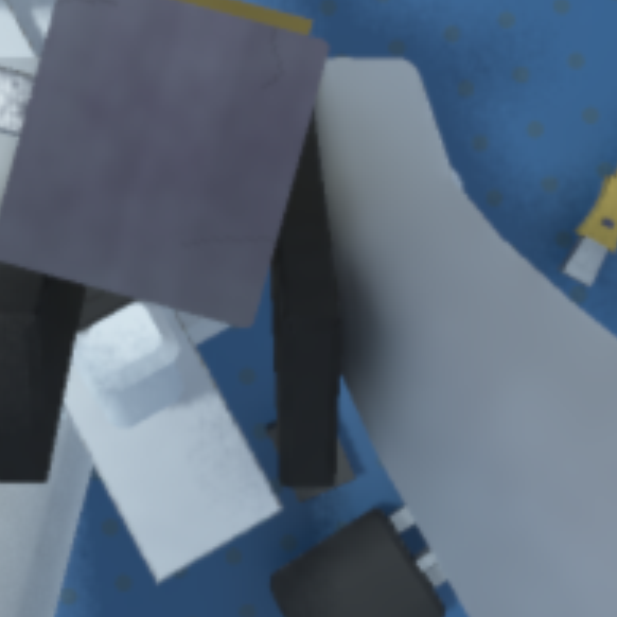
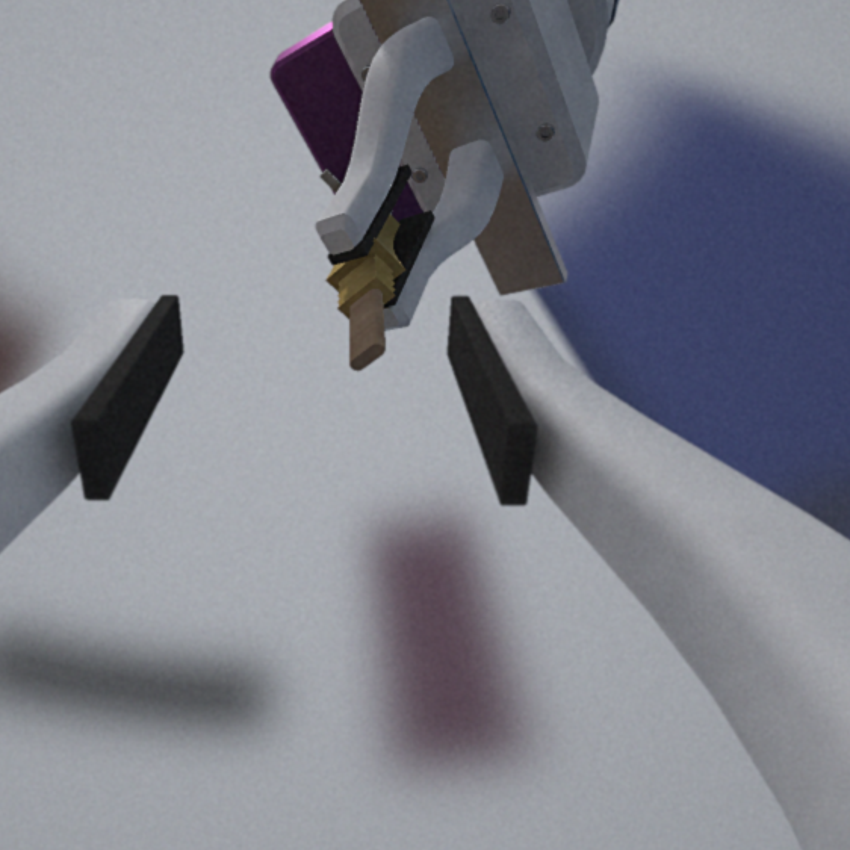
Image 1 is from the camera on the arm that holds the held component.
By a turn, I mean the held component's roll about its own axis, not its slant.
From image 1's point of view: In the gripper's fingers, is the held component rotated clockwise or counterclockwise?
Clockwise
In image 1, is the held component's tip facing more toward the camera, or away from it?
Away
